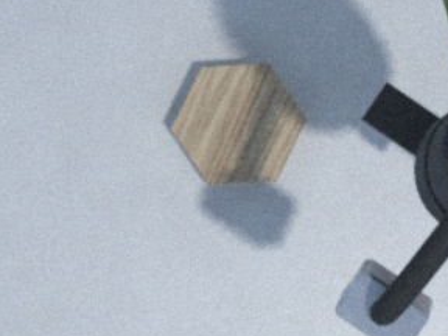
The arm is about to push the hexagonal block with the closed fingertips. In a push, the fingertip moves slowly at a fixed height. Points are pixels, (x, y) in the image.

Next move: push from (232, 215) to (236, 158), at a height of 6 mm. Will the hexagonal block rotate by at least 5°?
No
